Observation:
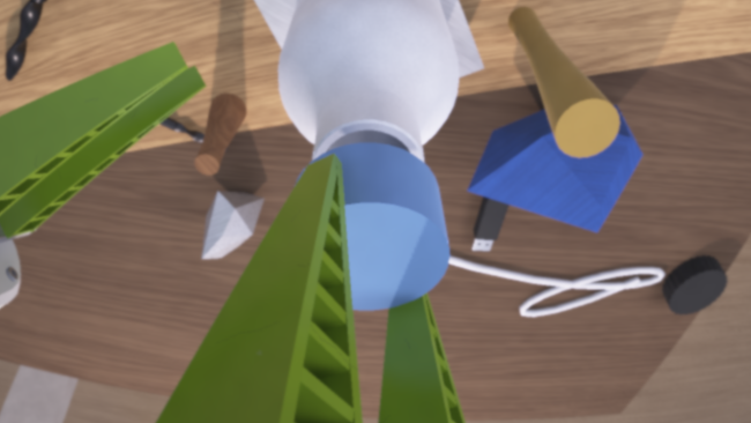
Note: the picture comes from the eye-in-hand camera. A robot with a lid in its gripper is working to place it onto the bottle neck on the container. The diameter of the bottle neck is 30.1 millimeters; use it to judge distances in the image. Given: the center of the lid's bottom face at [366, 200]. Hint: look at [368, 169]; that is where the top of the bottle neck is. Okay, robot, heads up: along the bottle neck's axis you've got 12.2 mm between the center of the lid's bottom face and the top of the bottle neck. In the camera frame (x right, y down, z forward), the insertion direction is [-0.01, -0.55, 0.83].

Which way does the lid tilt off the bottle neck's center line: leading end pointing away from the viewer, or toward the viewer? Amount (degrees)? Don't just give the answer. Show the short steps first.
If it were straight, the lid would be seen about 40° from end-on
It's seen about 43° from end-on
Its rear end leans 43 - 40 = 3° away from the viewer, so its leading end points toward the viewer
Answer: 3° toward

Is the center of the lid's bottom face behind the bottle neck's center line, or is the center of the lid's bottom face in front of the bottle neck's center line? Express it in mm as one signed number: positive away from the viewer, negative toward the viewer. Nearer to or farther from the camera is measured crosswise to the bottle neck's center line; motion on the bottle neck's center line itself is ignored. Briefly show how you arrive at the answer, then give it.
Leading end at [366, 200], bottle neck at [368, 169]
Gap along the axis ≈ 12.2 mm
Pushed straight on, it lands at [366, 170]
Its miss has a component of 1.8 px away from the viewer
Scale that way ≈ 3.01 px/mm
Offset = 1.8 / 3.01 = 0.6 mm
Answer: +0.6

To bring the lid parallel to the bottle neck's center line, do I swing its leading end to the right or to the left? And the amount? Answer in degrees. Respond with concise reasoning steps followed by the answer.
Leading end at [366, 200]
20 mm back along its center line: [368, 260]
If it were straight, that would be at [365, 257]
The difference has a component of 2.4 px to the right
At about 4.5 px/mm, that's 2.4 / 4.5 = 0.5 mm
Its rear end leans asin(0.5 / 20) = 1° that way, so its leading end points to the left
Answer: 1° right
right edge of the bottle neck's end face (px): [422, 169]
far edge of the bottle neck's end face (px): [367, 210]
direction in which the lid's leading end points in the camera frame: [-0.03, -0.59, 0.81]
